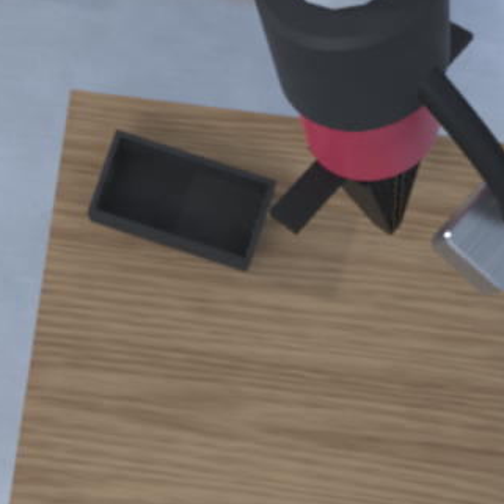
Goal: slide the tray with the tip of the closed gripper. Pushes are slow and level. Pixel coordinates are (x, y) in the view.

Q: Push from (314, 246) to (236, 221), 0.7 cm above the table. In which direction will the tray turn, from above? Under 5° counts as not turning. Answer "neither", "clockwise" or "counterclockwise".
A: neither

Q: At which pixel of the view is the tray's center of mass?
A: (181, 202)

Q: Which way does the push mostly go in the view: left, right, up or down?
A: left
